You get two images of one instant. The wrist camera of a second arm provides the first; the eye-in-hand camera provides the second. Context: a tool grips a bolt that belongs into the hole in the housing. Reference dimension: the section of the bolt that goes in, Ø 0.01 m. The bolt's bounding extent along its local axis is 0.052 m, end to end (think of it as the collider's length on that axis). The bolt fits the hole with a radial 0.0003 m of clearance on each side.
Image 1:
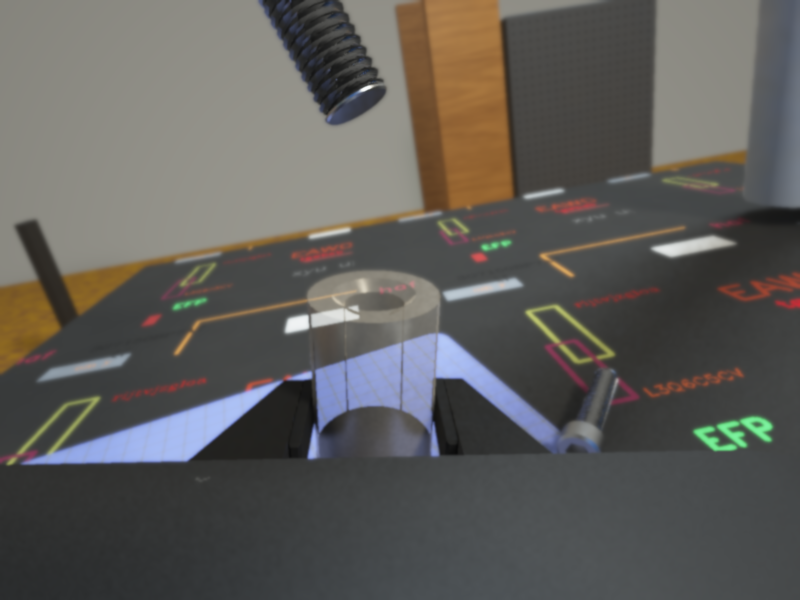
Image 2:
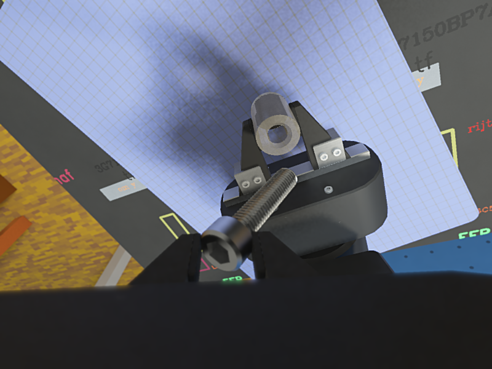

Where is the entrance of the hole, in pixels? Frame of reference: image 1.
(374, 293)
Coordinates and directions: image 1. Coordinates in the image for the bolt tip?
(358, 107)
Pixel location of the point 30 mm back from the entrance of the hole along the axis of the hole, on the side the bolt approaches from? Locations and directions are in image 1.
(373, 107)
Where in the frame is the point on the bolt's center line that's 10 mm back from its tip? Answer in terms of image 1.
(321, 41)
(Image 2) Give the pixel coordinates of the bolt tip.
(287, 177)
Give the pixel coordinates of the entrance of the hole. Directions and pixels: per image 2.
(278, 135)
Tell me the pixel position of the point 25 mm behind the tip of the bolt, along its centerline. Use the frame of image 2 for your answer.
(260, 206)
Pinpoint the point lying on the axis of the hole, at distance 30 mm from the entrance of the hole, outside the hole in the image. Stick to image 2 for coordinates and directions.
(288, 167)
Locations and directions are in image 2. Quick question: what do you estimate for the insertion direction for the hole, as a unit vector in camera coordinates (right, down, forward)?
[-0.06, -0.57, 0.82]
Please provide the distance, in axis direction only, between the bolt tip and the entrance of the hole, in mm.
30.0
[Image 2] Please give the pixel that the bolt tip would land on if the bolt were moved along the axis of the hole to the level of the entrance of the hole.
(276, 145)
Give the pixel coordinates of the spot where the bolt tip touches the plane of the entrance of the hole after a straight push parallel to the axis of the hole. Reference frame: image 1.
(360, 304)
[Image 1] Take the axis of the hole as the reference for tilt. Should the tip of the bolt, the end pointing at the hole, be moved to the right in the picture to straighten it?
No
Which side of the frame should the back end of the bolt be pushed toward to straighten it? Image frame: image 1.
Right
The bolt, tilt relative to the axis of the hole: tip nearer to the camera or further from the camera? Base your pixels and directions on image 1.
nearer
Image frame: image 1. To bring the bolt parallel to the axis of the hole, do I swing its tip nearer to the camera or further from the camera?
further
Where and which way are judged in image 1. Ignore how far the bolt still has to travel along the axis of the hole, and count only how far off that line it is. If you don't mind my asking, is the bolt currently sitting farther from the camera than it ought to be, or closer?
closer
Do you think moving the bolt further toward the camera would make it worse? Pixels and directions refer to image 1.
Yes
